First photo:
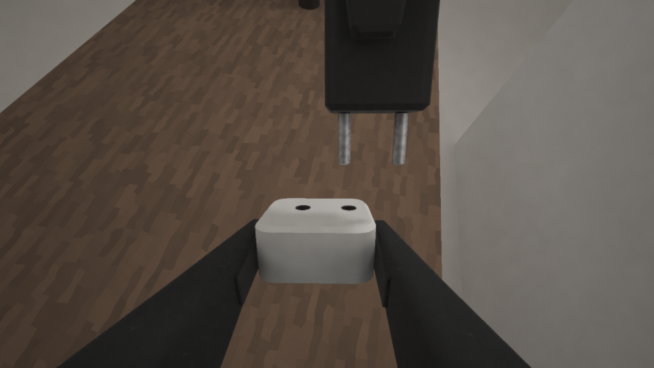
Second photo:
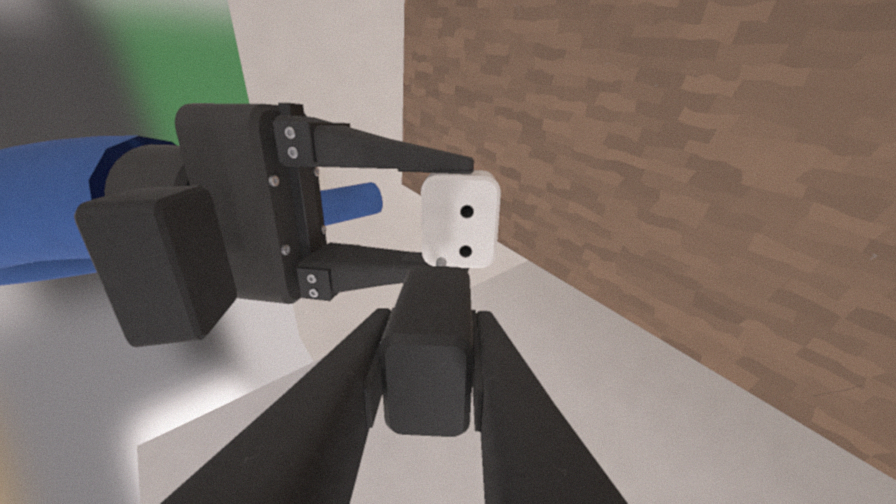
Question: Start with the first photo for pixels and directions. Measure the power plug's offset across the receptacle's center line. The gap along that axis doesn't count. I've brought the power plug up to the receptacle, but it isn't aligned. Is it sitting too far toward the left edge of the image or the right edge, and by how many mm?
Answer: The right edge, 16.8 mm

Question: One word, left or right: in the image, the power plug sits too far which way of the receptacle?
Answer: right

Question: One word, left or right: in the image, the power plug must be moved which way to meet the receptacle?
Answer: left

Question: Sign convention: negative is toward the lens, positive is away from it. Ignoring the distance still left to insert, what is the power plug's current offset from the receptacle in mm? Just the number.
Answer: -9.1

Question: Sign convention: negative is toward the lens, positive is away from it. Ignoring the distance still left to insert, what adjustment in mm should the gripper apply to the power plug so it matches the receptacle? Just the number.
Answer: 9.1

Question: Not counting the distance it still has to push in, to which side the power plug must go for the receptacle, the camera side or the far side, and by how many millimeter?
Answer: To the far side, 9.1 mm.
